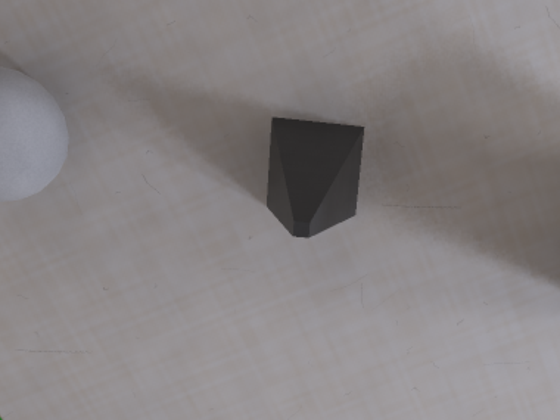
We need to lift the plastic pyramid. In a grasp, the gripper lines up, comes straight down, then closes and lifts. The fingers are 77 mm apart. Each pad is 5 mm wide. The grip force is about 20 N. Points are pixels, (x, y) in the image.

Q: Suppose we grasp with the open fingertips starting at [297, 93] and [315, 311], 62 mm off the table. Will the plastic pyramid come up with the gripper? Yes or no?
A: Yes
